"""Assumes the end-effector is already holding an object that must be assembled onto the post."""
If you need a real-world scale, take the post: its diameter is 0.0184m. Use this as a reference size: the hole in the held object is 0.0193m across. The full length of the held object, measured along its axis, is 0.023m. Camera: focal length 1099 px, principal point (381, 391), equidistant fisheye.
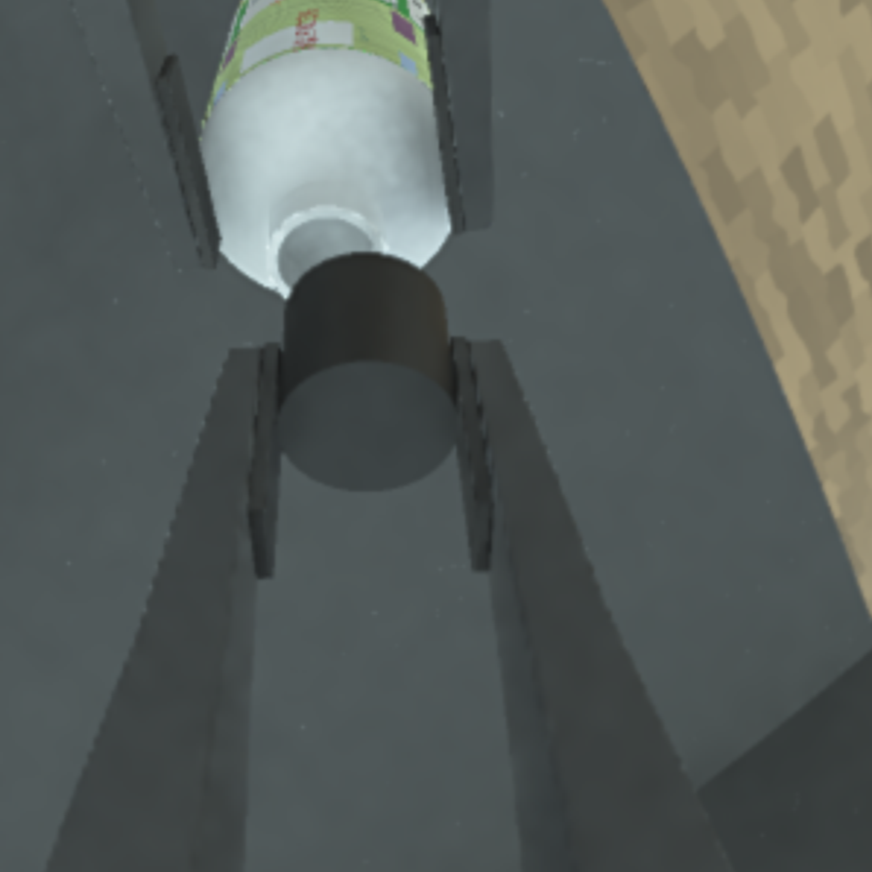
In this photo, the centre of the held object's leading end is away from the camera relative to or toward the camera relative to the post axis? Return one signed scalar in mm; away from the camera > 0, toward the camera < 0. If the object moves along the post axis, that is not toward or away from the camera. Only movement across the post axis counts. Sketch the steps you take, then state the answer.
Leading end at (364, 316), post at (326, 261)
Gap along the axis ≈ 11.9 mm
Pushed straight on, it lands at (363, 273)
Its miss has a component of 12.5 px away from the camera
Scale that way ≈ 5.69 px/mm
Offset = 12.5 / 5.69 = 2.2 mm
=> 2.2

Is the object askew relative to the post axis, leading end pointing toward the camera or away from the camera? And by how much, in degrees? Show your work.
If it were straight, the object would be seen about 33° from end-on
It's seen about 38° from end-on
Its back end leans 38 - 33 = 5° away from the camera, so its leading end points toward the camera
=> Toward, 5°

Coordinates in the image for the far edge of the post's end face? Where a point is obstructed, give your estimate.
(327, 312)

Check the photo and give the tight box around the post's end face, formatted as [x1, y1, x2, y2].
[266, 207, 387, 312]

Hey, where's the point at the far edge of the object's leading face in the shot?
(364, 377)

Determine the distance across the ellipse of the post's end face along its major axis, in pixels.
122 px

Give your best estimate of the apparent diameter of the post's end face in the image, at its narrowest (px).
105 px

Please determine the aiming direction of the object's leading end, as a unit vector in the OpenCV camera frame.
[-0.03, -0.67, 0.74]
